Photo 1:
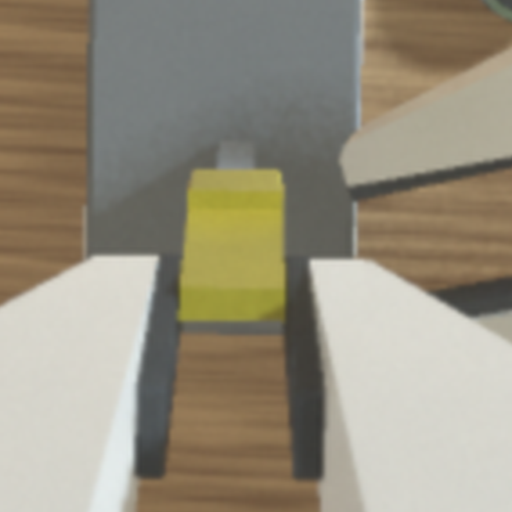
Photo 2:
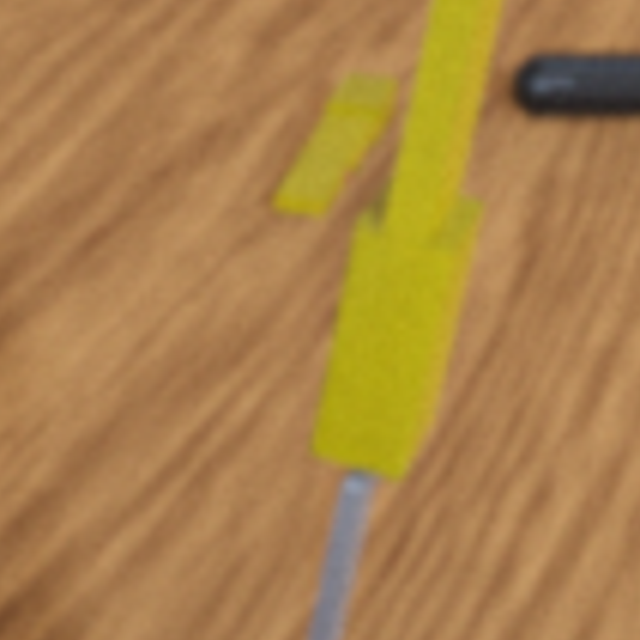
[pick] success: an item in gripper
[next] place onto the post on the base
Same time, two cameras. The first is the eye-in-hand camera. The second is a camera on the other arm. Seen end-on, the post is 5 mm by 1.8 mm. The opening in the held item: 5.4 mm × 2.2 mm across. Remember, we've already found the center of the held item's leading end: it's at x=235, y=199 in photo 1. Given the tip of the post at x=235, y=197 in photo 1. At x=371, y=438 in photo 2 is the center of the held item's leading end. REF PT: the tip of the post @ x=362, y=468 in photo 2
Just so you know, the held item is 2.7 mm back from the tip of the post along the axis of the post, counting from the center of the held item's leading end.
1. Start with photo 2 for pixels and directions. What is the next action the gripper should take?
It's lined up and straight, so push it straight on.
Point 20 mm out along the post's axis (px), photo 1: x=235, y=223
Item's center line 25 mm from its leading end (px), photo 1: x=234, y=233
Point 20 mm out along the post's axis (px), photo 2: x=415, y=228
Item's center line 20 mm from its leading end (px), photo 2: x=425, y=194
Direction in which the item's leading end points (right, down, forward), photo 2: [-0.15, 0.83, 0.54]
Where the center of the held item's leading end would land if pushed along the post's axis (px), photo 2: x=364, y=469
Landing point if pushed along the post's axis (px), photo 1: x=235, y=196
